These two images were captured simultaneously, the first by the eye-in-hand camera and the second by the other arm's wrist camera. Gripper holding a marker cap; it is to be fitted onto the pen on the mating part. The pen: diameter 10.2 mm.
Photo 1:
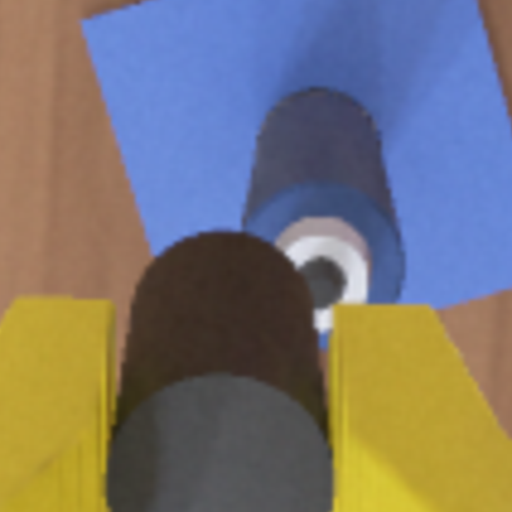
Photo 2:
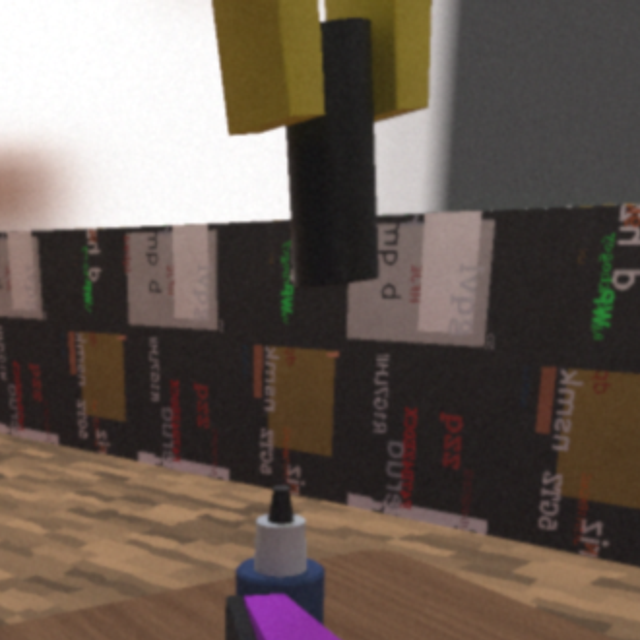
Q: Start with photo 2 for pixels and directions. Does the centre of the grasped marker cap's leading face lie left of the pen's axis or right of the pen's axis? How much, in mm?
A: Right, 8.8 mm

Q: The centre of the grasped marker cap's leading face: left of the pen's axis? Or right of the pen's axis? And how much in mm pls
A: Right, 8.8 mm

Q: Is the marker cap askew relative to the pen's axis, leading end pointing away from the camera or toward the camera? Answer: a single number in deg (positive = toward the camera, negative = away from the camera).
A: 3
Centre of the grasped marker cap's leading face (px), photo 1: (222, 319)
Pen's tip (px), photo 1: (320, 294)
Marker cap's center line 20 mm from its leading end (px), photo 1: (221, 393)
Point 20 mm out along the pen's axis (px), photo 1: (321, 334)
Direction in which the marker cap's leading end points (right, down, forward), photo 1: [0.03, -0.29, 0.96]
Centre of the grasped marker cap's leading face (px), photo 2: (335, 283)
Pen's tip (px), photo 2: (281, 487)
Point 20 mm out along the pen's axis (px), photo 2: (282, 381)
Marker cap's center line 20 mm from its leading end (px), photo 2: (330, 161)
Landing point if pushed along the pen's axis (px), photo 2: (329, 485)
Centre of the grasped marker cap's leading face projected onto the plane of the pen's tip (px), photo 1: (236, 247)

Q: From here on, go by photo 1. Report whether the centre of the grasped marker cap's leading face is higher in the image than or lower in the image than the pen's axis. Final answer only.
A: Higher

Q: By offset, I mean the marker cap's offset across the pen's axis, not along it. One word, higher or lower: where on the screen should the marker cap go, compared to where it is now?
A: lower
